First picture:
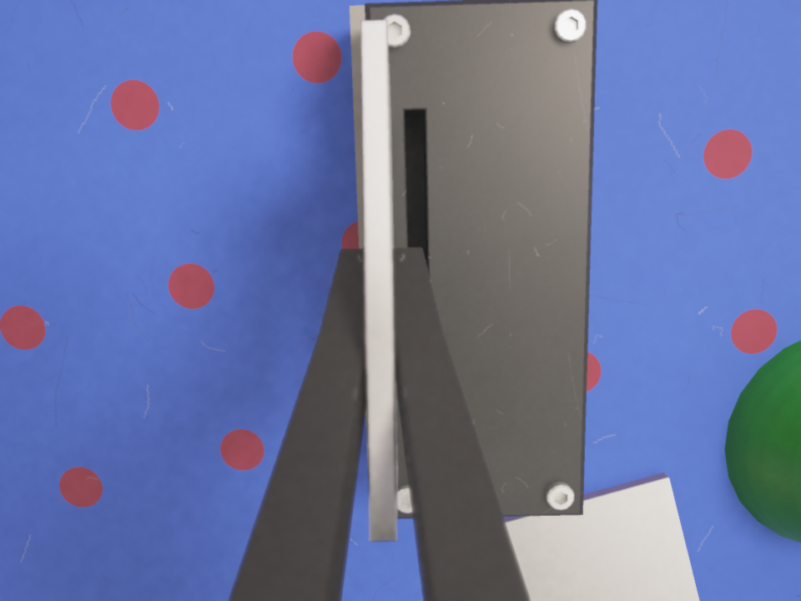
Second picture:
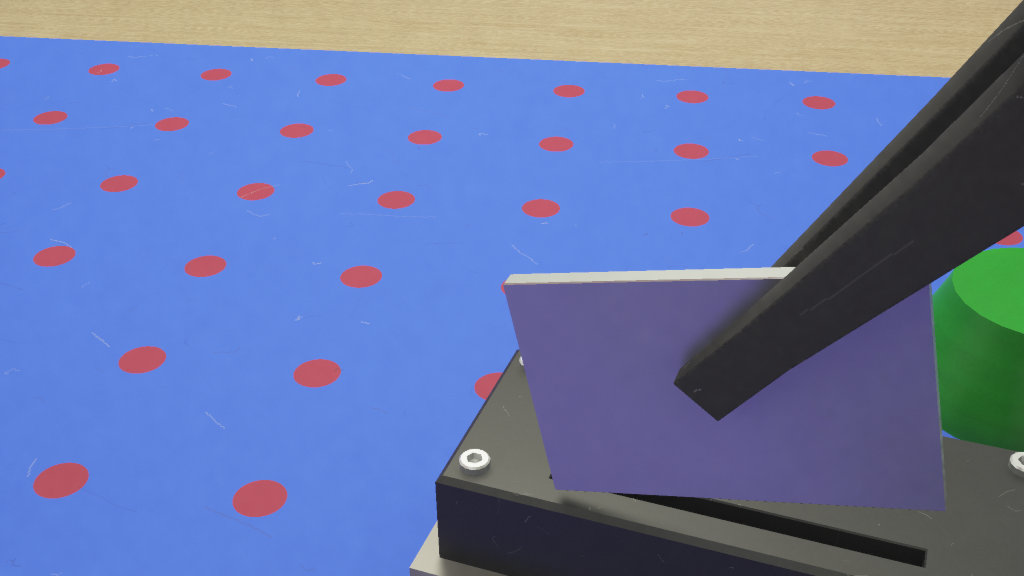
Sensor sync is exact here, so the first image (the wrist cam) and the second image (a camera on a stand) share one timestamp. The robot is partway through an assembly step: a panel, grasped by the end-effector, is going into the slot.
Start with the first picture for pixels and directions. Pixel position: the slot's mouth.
(418, 277)

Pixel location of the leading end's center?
(385, 295)

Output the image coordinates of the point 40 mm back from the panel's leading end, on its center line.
(378, 276)

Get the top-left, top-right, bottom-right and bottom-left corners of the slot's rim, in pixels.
(404, 110), (425, 109), (431, 429), (412, 429)

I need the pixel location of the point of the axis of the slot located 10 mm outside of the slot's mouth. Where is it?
(419, 285)

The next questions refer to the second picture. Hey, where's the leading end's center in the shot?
(739, 494)

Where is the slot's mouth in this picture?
(730, 512)

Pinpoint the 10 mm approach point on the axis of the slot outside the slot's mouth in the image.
(736, 468)

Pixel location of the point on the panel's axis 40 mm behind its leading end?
(702, 279)

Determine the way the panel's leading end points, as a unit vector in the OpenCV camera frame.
[0.22, 0.87, 0.44]

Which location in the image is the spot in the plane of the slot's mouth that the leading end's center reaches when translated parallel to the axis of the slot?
(733, 539)

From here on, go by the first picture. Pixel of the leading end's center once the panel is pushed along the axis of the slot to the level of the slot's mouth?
(387, 286)

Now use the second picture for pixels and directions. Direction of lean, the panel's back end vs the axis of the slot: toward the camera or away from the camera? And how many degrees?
away, 2.6°

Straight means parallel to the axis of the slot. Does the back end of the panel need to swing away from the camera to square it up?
No

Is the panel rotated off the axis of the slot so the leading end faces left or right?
right

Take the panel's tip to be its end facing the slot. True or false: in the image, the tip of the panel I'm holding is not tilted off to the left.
True

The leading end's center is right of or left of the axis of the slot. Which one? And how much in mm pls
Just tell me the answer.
right, 1.0 mm

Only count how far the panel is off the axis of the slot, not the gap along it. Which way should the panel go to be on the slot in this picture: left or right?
left

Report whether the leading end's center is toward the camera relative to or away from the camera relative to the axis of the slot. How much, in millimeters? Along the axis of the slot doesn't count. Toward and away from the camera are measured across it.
toward, 6.4 mm
